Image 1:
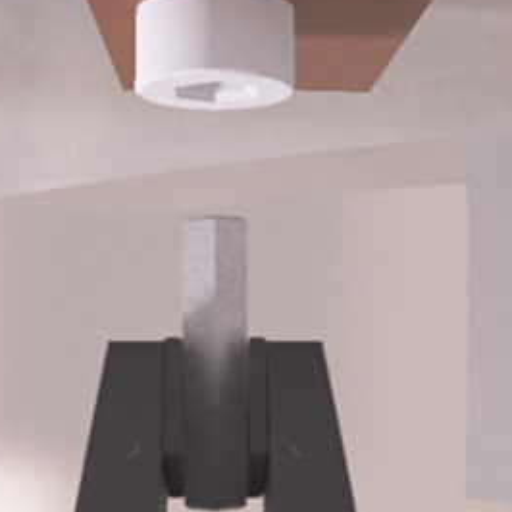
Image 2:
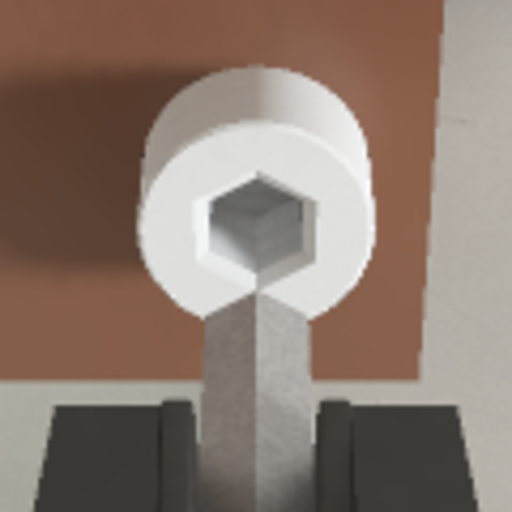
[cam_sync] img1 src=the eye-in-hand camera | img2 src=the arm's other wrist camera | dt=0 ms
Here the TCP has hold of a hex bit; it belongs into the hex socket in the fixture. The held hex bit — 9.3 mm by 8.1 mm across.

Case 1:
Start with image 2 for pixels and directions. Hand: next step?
It's lined up and straight, so guide it straight in.
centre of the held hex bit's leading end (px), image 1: x=214, y=218
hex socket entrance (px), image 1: x=215, y=92
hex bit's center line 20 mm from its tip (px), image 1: x=215, y=374
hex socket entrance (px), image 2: x=255, y=232
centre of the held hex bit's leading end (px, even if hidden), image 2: x=256, y=336
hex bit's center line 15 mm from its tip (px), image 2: x=256, y=447
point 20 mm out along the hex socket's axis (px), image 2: x=255, y=359
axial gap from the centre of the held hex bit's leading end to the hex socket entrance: 17 mm
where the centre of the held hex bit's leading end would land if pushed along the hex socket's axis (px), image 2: x=256, y=231
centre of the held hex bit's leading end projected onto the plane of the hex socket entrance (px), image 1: x=214, y=92
